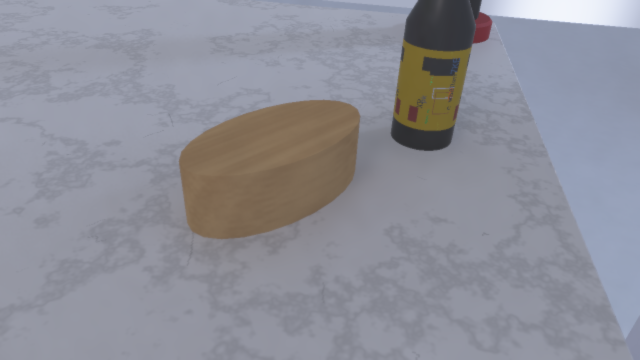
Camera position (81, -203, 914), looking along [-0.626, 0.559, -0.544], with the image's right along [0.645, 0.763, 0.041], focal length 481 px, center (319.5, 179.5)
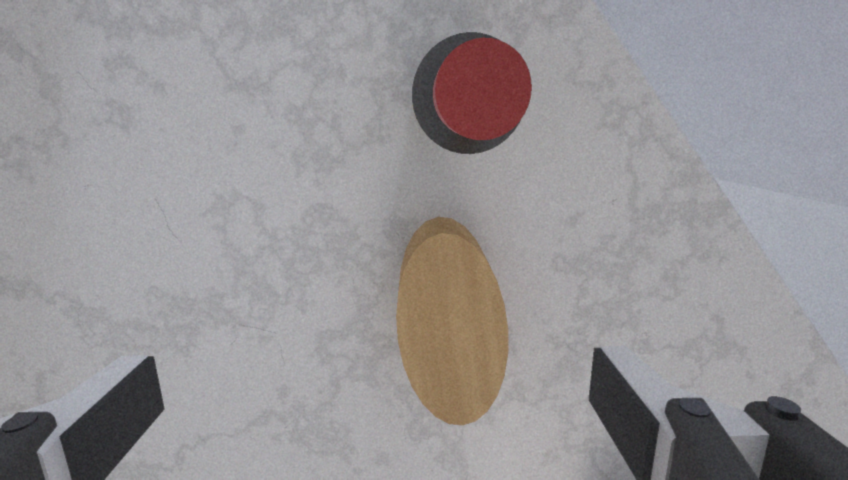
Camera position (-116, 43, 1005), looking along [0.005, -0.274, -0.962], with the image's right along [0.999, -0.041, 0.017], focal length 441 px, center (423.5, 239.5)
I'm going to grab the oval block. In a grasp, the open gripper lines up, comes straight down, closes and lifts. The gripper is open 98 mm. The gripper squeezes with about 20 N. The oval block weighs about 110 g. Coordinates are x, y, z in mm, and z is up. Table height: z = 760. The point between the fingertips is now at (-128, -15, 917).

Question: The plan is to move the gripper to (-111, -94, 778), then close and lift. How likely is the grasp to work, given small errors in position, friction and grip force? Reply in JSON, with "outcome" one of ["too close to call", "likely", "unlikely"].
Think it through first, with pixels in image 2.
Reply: Open fingertips: (351, 360) and (519, 357)
Their height above the table: 18 mm
Way in: clear.
The fingers overlap it by 19 mm from their tips.
Width at the pads: 54 mm
Once gripped, the pads press on it about 10° from head-on.
Weight: about 110 g
Center of mass: (450, 320), 25 mm horizontally from the middle of where it's gripped
The pads can hold that.
Answer: {"outcome": "likely"}

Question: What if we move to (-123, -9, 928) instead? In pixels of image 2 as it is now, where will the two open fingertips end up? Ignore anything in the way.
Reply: (145, 391) and (636, 381)

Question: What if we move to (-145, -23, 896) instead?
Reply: (148, 365) and (500, 358)

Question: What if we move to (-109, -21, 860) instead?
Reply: (305, 302) and (580, 297)

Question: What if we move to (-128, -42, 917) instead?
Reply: (183, 478) and (583, 469)

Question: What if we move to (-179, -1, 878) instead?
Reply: (53, 273) and (378, 268)
